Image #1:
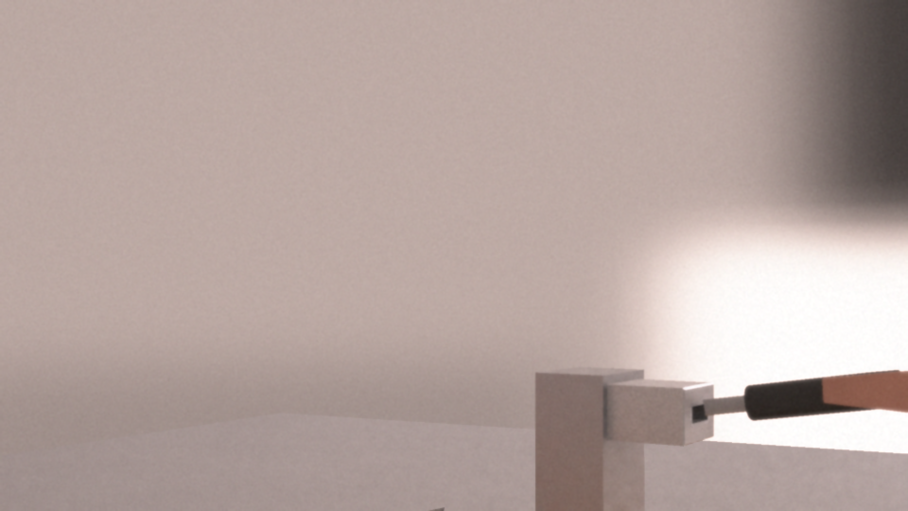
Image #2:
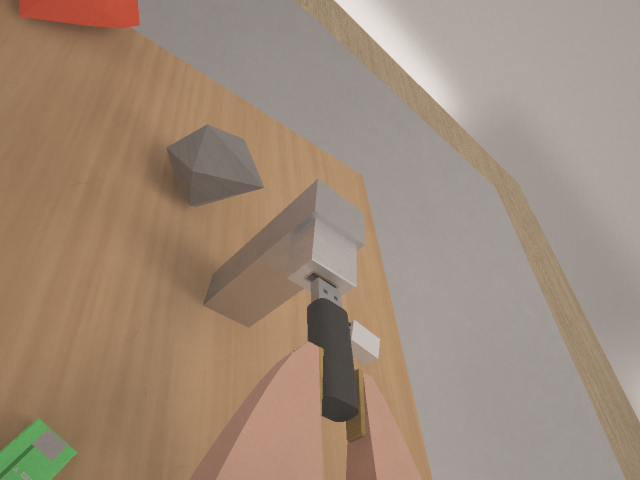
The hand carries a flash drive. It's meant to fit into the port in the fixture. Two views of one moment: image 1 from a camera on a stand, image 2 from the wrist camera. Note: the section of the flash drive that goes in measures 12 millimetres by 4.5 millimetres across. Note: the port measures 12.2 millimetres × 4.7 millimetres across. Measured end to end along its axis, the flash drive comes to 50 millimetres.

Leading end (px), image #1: (711, 406)
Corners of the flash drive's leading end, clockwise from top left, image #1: (702, 399), (718, 397), (720, 413), (704, 416)

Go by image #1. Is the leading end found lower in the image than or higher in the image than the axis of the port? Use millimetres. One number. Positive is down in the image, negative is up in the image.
-2

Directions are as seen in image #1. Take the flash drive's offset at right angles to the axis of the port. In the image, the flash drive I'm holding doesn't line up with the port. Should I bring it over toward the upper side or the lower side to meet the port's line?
lower
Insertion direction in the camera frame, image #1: [-0.84, 0.01, 0.54]
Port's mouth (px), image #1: (699, 413)
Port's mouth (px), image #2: (321, 282)
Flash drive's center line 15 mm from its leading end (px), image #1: (764, 401)
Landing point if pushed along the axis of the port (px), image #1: (700, 406)
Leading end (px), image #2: (325, 287)
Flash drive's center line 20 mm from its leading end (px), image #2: (328, 328)
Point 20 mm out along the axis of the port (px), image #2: (318, 326)
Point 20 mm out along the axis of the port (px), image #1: (771, 417)
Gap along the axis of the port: 3 mm

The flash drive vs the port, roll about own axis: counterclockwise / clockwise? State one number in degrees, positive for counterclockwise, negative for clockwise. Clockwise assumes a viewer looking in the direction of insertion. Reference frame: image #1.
-2
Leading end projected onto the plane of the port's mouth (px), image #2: (326, 281)
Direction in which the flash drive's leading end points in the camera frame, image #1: [-0.83, 0.16, 0.54]
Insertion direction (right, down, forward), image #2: [0.03, -0.70, 0.72]
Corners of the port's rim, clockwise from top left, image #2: (305, 278), (313, 272), (337, 286), (329, 292)

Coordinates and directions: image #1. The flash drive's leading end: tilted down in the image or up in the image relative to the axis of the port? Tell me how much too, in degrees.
Down, 9°

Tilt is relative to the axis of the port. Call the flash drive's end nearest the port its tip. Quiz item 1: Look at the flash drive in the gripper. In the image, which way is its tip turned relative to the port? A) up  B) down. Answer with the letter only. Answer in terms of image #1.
B

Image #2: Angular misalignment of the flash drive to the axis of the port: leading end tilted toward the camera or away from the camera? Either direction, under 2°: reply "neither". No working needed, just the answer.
Away

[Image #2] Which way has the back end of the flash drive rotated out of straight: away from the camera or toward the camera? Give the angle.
Toward the camera, 7°
